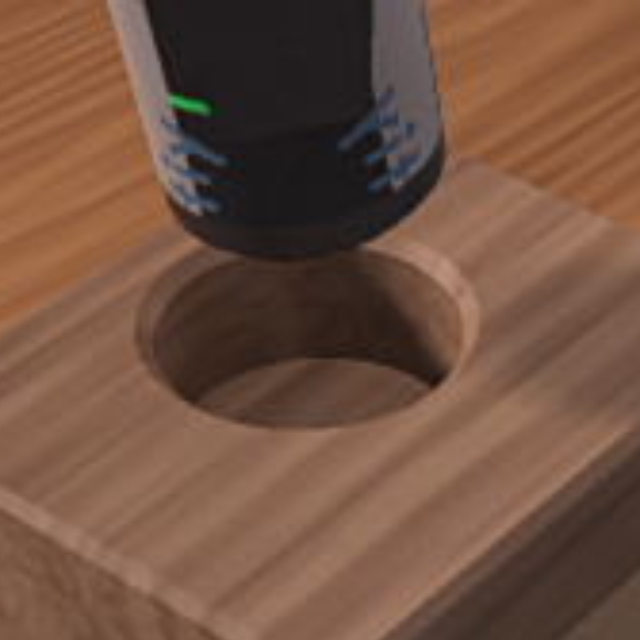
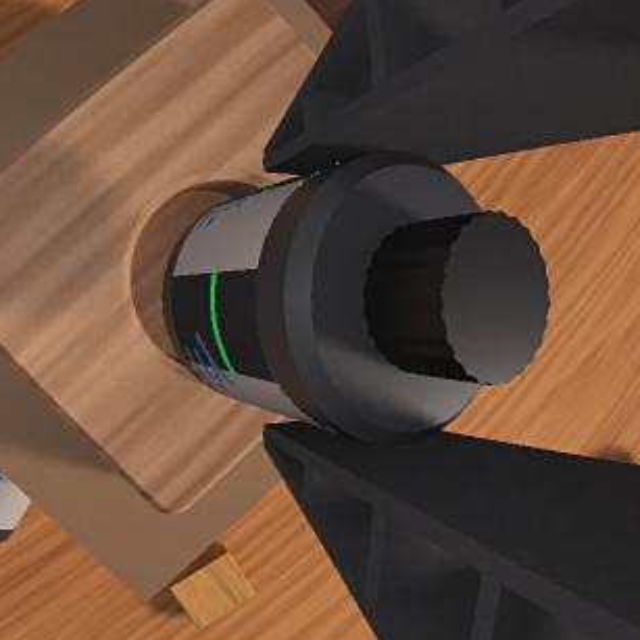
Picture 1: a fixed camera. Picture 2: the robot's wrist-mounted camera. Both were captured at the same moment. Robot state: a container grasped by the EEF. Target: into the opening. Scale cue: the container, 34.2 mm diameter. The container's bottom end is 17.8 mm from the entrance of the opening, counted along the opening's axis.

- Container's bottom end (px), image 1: (308, 179)
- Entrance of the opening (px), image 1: (308, 320)
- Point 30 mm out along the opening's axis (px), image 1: (289, 101)
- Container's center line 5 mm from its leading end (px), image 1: (300, 144)
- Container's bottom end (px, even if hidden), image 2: (253, 298)
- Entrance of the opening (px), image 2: (230, 278)
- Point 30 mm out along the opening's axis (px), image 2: (291, 281)
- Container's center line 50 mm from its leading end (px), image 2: (473, 298)
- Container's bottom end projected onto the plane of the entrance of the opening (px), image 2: (222, 293)
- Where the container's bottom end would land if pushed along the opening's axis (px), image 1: (318, 305)
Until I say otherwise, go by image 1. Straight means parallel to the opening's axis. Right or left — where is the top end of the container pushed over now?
It is pushed over to the left.
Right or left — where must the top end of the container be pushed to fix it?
It must be pushed to the right.
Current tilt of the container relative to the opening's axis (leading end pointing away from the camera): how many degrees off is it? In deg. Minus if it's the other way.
3.1
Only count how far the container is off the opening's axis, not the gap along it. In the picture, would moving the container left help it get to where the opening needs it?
Yes
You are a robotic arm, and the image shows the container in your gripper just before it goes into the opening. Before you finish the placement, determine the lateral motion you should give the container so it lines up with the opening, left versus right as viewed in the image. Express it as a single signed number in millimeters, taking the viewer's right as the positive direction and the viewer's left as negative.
-1.5 mm
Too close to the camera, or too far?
Too far.
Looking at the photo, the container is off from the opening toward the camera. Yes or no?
No
